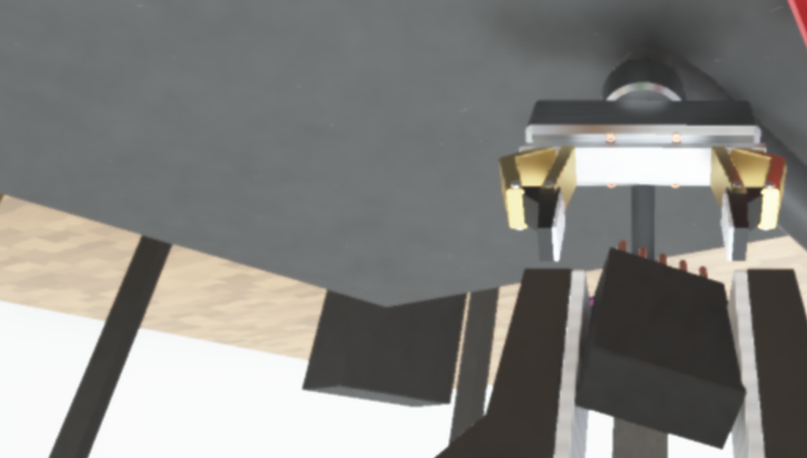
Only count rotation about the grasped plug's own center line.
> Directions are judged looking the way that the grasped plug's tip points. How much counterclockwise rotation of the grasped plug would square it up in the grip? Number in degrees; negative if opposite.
19
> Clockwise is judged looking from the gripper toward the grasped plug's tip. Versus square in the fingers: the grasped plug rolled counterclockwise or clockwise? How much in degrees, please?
19° clockwise
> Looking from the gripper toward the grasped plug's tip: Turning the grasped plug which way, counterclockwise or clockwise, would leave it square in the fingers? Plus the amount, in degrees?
19° counterclockwise
